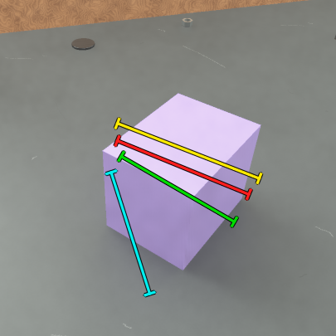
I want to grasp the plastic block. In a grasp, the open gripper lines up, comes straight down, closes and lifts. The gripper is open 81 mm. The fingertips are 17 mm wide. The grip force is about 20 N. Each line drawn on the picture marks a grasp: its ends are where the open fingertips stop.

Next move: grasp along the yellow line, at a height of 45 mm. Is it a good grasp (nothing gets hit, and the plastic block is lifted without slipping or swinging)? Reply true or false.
true
